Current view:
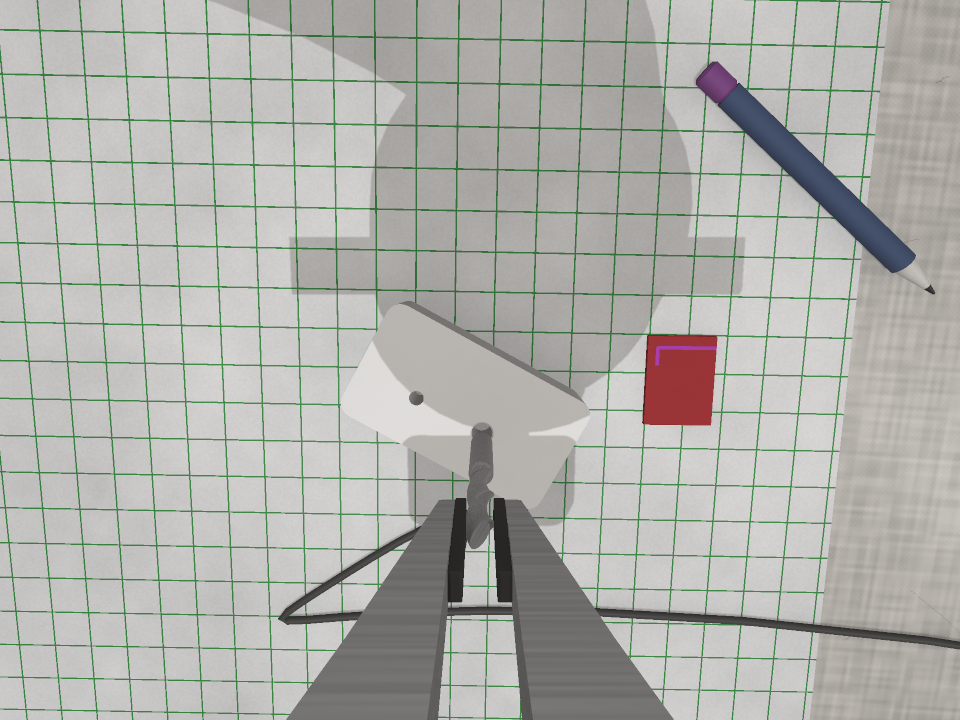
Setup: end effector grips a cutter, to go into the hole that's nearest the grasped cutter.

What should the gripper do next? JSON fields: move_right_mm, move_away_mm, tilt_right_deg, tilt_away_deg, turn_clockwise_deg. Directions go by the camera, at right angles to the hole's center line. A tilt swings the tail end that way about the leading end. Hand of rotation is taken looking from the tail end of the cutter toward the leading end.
{"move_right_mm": 0.0, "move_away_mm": 0.0, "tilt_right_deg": 0, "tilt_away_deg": 0, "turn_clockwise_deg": 0}
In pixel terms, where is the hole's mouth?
(481,433)
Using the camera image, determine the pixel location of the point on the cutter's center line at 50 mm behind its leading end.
(480,505)
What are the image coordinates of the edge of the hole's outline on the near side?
(481,423)
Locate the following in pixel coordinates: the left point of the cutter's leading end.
(473,442)
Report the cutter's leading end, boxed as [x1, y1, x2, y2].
[473, 434, 490, 450]
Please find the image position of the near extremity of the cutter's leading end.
(481,434)
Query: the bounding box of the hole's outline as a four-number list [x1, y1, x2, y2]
[471, 423, 492, 443]
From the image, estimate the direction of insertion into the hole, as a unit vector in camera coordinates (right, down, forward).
[0.00, -0.15, 0.99]
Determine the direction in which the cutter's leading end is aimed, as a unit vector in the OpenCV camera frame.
[0.01, -0.15, 0.99]
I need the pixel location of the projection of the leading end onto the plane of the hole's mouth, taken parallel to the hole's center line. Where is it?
(481,433)
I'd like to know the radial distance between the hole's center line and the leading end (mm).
0.1 mm
